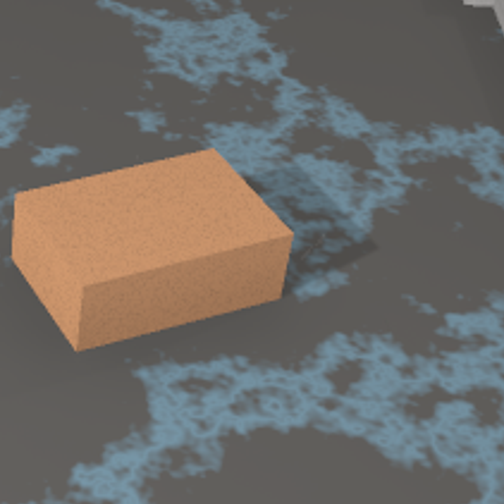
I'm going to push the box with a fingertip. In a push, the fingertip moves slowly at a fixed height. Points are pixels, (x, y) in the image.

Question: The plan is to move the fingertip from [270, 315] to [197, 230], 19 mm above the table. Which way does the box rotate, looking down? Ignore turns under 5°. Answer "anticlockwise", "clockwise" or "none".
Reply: anticlockwise
